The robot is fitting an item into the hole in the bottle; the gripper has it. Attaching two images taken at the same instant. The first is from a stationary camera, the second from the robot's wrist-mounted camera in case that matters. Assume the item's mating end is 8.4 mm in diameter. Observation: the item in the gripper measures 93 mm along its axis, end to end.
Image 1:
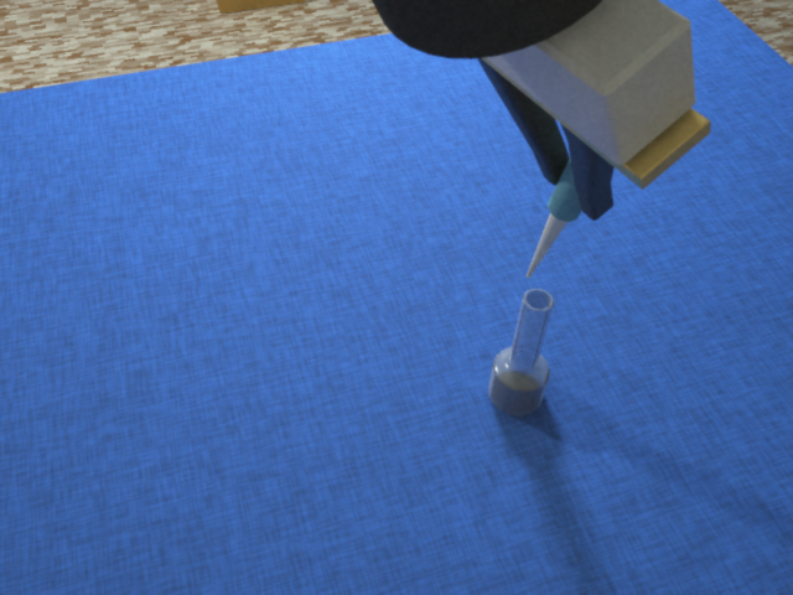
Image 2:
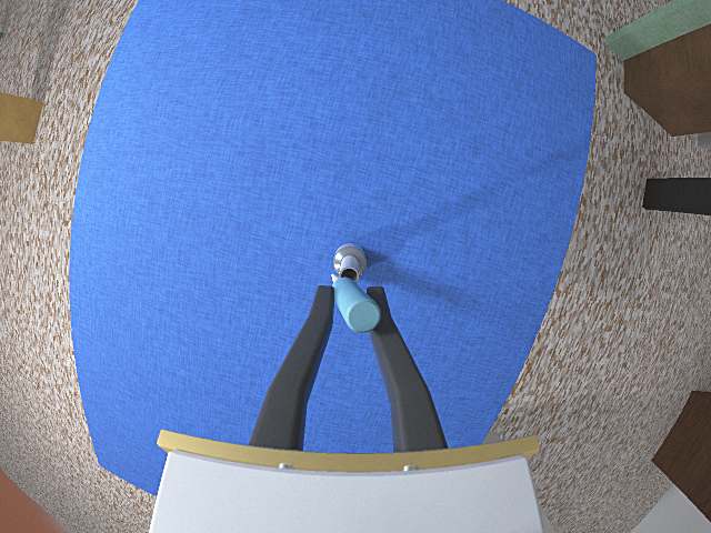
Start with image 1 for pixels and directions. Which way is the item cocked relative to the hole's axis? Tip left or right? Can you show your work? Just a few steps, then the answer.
Tip at (528, 276)
50 mm back along its center line: (566, 204)
If it were straight, that would be at (546, 191)
The difference has a component of 21.6 px right
At about 2.57 px/mm, that's 21.6 / 2.57 = 8.4 mm
Its tail end leans asin(8.4 / 50) = 10° that way, so its tip points left
=> left

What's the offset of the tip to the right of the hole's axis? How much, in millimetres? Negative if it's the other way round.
-6.8

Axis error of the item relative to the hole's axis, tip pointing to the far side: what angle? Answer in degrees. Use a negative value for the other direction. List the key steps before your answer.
Tip at (528, 276)
50 mm back along its center line: (566, 204)
If it were straight, that would be at (546, 191)
The difference has a component of 6.7 px to the near side
At about 1.68 px/mm, that's 6.7 / 1.68 = 4.0 mm
Its tail end leans asin(4.0 / 50) = 5° that way, so its tip points to the far side
=> 5

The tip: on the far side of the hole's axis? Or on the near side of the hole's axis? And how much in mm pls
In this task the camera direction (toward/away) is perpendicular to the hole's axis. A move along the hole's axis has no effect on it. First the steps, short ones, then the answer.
Image 1: tip at (528, 276), hole at (538, 299)
Image 2: tip at (332, 274), hole at (349, 276)
Let g be the gap along the axis, d the offset away from image 1's camera, and s the offset to the right in image 1
s ≈ -6.8 mm
In image 1 it looks 8.9 mm out along the axis: 0.67 g + 0.74 d + 0.01 s = 8.9
In image 2 it looks -0.6 mm out along the axis: 0.22 g - 0.72 d - 0.66 s = -0.6
Solving: g = 4.2 mm, d = 8.3 mm
=> 8.3 mm to the far side
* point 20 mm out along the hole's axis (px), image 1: (546, 268)
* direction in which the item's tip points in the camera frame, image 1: [-0.16, 0.54, 0.82]
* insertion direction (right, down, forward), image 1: [-0.02, 0.65, 0.76]
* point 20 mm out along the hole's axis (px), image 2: (348, 283)
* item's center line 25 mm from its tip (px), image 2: (338, 282)
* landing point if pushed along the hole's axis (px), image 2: (333, 273)
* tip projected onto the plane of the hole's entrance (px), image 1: (526, 282)

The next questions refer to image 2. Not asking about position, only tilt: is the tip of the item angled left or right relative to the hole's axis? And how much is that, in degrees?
10° left

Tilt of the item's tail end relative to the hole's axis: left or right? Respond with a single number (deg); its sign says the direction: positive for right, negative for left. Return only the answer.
10
